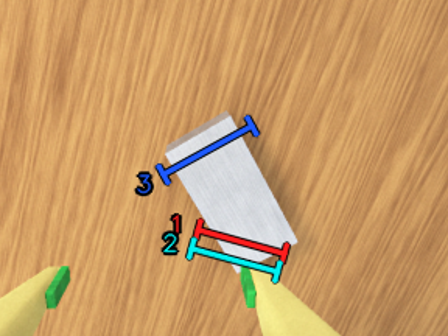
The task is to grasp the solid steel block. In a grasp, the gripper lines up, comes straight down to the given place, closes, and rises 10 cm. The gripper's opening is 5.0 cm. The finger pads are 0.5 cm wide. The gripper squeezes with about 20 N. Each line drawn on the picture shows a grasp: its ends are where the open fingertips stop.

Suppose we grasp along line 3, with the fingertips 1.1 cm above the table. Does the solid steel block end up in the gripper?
Yes
